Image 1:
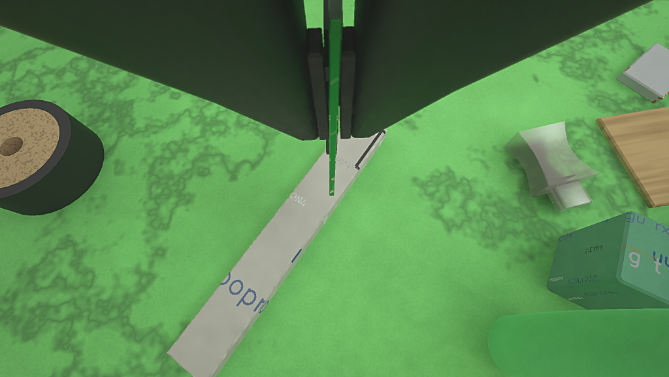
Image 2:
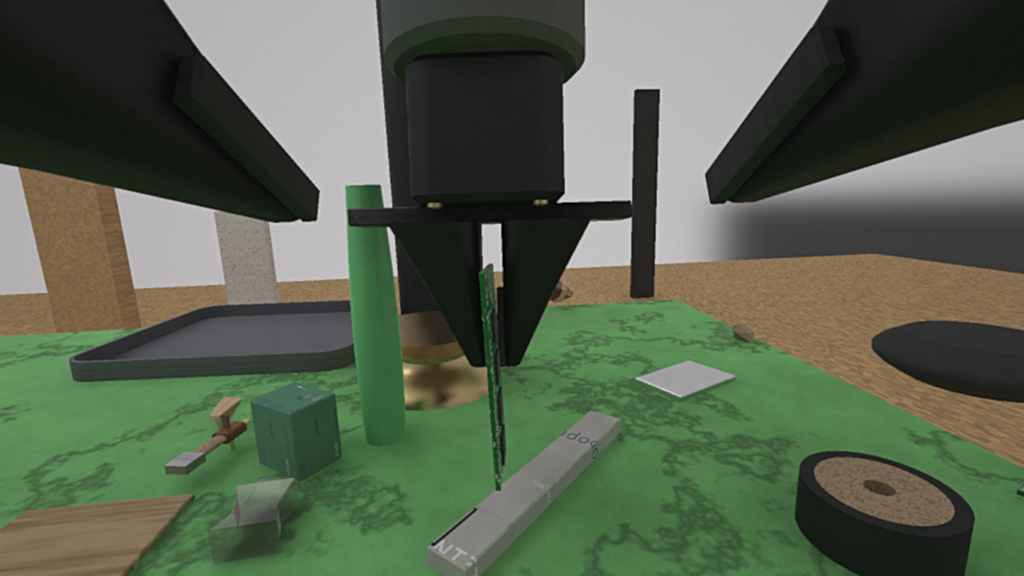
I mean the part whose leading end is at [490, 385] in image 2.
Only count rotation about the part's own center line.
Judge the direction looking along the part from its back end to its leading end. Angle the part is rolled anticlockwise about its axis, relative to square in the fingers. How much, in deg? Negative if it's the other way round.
-2.2

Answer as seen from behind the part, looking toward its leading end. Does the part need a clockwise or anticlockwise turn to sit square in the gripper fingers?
Anticlockwise
